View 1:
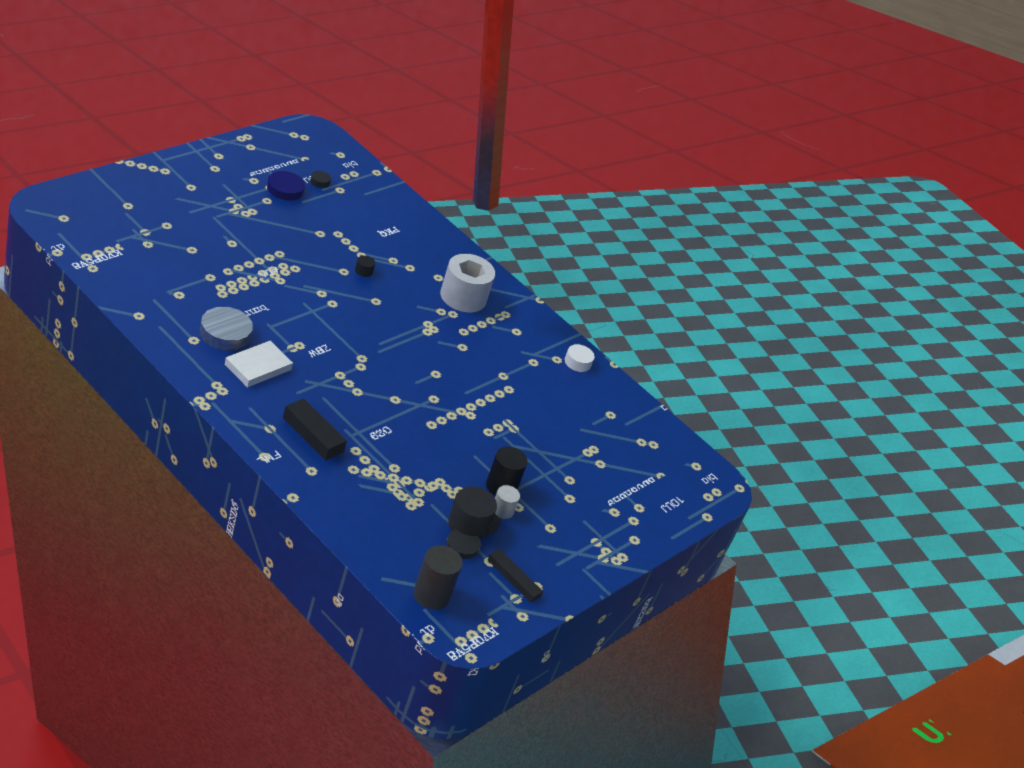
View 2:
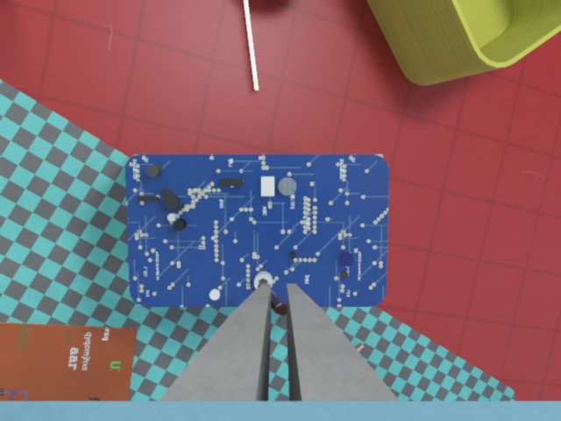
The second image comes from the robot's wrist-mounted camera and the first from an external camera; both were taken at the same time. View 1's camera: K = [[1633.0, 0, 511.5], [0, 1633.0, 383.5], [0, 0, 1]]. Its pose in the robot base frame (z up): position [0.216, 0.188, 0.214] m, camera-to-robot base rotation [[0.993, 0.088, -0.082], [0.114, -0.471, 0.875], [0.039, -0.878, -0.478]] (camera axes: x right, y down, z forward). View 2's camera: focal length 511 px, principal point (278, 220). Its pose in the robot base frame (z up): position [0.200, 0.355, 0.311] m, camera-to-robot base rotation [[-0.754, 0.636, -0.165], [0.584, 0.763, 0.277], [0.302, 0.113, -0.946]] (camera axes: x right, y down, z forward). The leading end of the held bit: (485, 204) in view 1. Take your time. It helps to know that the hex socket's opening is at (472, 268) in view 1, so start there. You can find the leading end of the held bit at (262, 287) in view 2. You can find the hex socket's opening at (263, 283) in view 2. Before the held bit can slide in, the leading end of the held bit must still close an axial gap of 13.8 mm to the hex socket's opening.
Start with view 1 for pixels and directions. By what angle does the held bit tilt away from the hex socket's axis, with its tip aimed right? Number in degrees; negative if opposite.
10.8
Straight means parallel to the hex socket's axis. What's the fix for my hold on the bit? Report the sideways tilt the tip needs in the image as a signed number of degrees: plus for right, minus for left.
-10.8°
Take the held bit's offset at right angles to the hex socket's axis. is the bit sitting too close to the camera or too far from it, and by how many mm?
too close to the camera, 1.2 mm
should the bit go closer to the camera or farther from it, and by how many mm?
farther from the camera, 1.2 mm
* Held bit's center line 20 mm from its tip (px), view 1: (493, 95)
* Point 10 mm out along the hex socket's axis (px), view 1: (486, 221)
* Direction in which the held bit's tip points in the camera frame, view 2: [-0.14, 0.01, 0.99]
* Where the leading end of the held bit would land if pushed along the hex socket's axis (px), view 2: (263, 279)
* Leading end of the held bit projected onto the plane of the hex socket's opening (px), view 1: (465, 271)
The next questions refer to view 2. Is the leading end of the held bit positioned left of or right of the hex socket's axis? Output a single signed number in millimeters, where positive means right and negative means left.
0.1
